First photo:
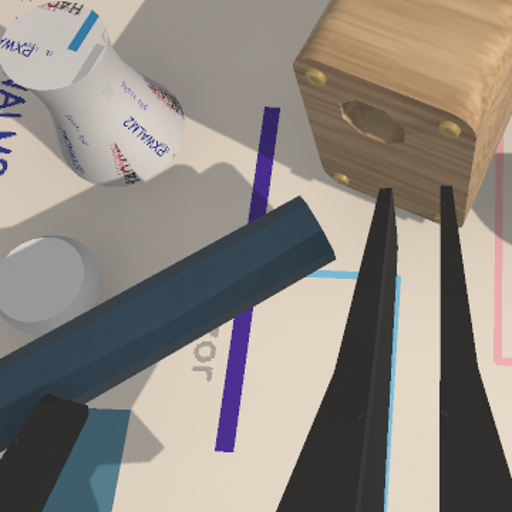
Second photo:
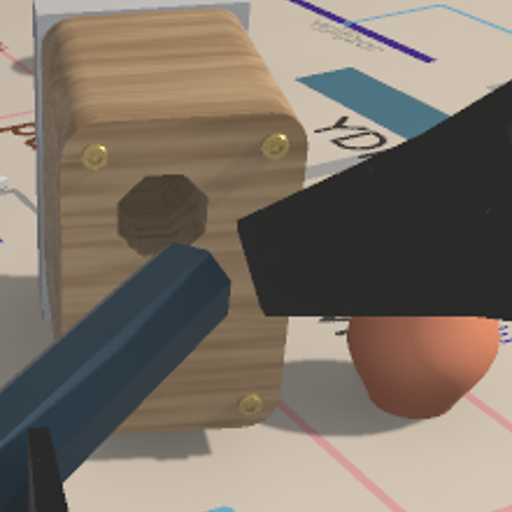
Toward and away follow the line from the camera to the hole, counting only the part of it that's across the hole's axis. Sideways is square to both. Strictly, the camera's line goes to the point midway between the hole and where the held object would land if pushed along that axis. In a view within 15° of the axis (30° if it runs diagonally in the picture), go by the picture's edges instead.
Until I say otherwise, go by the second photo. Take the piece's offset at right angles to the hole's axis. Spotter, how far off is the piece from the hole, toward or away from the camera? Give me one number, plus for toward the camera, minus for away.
+1 mm

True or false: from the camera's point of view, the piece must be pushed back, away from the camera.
True

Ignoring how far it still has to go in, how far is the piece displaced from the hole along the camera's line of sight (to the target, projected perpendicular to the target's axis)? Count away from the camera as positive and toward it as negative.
-1 mm

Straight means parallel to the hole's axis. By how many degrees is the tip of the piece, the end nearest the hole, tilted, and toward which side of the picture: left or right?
32° to the right
